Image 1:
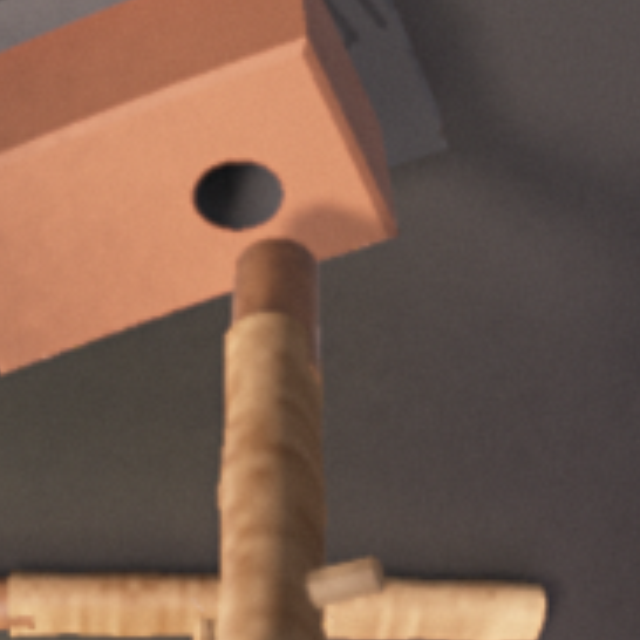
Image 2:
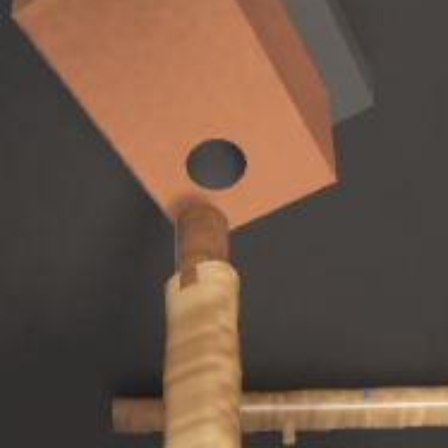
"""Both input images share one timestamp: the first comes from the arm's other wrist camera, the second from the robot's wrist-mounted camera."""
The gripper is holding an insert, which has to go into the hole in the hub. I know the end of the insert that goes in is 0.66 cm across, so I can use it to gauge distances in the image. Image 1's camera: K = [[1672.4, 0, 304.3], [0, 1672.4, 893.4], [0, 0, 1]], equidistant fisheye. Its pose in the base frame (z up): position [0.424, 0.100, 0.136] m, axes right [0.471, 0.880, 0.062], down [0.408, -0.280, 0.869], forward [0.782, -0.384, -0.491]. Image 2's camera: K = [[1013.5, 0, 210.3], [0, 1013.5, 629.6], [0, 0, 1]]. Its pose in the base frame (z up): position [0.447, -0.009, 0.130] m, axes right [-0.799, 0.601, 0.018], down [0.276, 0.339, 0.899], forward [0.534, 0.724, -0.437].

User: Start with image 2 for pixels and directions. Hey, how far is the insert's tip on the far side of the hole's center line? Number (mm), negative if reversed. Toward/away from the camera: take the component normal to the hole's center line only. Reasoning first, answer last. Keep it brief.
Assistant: Image 2: tip at [202, 224], hole at [216, 165]
Image 1: tip at [276, 267], hole at [238, 195]
Let g be the gap along the axis, d the offset away from image 2's camera, and s the offset to the right in image 2
s ≈ -1.9 mm
In image 2 it looks 6.6 mm out along the axis: 0.64 g + 0.77 d + 0.01 s = 6.6
In image 1 it looks 2.7 mm across the axis (right is positive): 0.99 d + 0.15 s = 2.7
Solving: g = 6.7 mm, d = 3.0 mm
Answer: 3.0
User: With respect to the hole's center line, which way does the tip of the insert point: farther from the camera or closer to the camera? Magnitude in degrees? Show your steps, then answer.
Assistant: If it were straight, the insert would be seen about 42° from end-on
It's seen about 39° from end-on
Its tail end leans 42 - 39 = 3° closer to the camera, so its tip points farther from the camera
Answer: 3° farther
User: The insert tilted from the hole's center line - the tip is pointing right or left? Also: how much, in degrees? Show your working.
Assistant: Tip at [202, 224]
30 mm back along its center line: [201, 412]
If it were straight, that would be at [206, 422]
The difference has a component of 3.7 px left
At about 9.14 px/mm, that's 3.7 / 9.14 = 0.4 mm
Its tail end leans asin(0.4 / 30) = 1° that way, so its tip points right
Answer: 1° right
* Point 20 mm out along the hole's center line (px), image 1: [247, 357]
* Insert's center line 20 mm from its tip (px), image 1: [274, 444]
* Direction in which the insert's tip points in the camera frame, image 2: [0.00, -0.87, 0.49]
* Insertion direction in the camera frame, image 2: [-0.02, -0.90, 0.44]
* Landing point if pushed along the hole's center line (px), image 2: [201, 186]
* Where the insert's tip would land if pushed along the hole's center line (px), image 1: [272, 216]
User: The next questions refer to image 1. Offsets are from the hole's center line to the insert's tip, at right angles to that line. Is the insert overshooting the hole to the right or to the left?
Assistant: right
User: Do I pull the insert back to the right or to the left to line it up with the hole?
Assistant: left
